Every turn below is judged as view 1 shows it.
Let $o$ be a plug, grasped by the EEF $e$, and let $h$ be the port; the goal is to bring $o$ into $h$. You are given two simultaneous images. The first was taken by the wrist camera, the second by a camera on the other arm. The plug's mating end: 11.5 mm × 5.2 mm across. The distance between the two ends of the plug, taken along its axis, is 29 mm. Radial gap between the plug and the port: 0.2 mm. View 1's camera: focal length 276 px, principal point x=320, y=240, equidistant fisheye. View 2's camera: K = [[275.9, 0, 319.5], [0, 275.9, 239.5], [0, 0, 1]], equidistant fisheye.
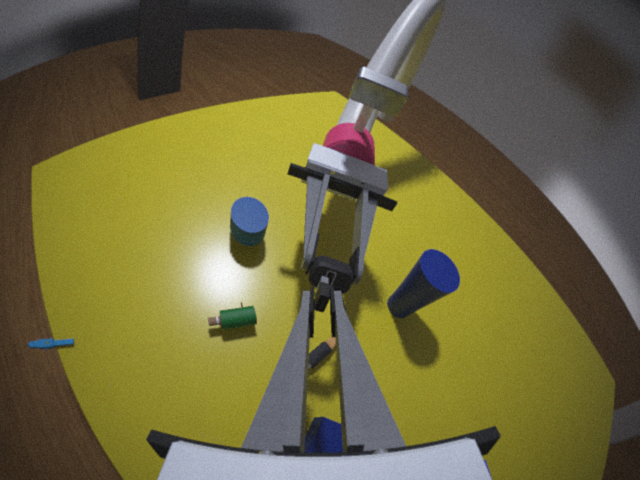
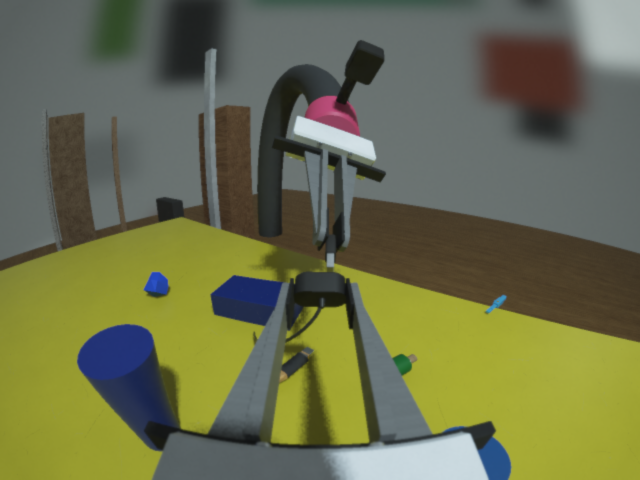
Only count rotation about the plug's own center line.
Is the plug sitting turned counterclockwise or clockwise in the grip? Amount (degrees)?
Clockwise, 20 deg

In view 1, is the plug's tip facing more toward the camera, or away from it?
Away

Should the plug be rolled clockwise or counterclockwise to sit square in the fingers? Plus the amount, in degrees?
Counterclockwise, 20 deg
